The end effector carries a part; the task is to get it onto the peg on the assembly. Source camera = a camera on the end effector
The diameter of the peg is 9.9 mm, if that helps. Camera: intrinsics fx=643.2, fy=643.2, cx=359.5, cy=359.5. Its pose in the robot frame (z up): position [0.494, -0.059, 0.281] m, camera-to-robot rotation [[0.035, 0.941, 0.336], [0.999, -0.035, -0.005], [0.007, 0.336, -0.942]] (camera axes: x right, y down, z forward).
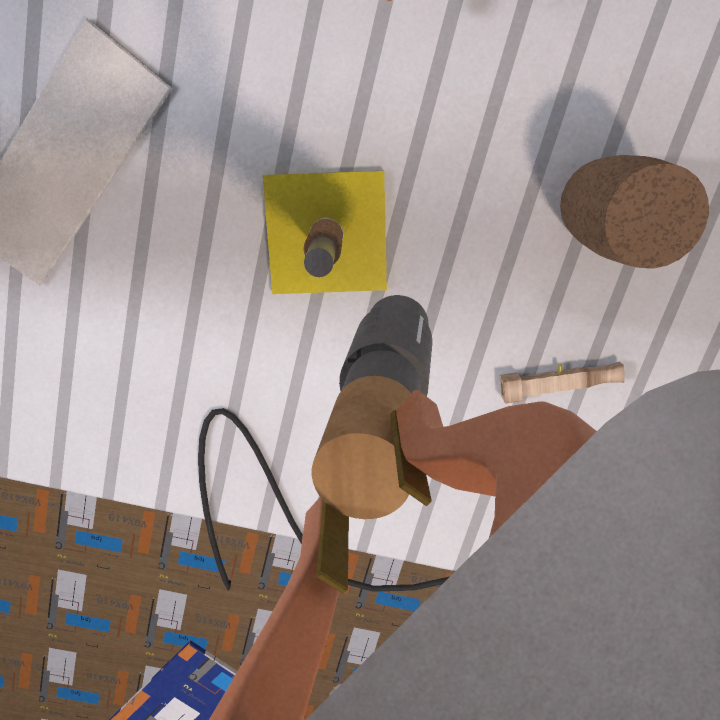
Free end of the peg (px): x=318, y=262
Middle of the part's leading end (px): x=397, y=324
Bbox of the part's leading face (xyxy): [367, 295, 428, 352]
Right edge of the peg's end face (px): x=333, y=262
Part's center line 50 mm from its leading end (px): x=382, y=388
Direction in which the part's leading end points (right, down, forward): [0.14, -0.40, 0.91]
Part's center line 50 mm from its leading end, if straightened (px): x=409, y=376
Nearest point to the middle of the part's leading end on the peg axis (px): x=318, y=265
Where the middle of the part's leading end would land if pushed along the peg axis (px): x=397, y=320
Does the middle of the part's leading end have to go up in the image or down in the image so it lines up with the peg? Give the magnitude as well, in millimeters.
Up, 20 mm
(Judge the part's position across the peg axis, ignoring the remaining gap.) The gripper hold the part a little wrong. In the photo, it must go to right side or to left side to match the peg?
Left side
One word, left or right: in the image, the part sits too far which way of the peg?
right
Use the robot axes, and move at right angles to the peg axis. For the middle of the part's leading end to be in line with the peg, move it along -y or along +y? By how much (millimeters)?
-y, 26 mm
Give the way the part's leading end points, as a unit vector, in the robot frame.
[-0.06, 0.15, -0.99]
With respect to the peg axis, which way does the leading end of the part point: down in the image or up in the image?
Up
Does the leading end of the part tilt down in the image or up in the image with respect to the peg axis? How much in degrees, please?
Up, 4.0°
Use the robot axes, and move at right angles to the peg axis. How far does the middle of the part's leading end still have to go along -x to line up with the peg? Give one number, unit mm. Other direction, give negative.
21
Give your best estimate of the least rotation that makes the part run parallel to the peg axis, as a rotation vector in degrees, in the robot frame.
[-8, -4, 0]
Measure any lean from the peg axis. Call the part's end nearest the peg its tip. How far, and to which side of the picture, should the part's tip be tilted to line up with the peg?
8.2° to the left
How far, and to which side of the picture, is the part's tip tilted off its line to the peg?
8.2° to the right
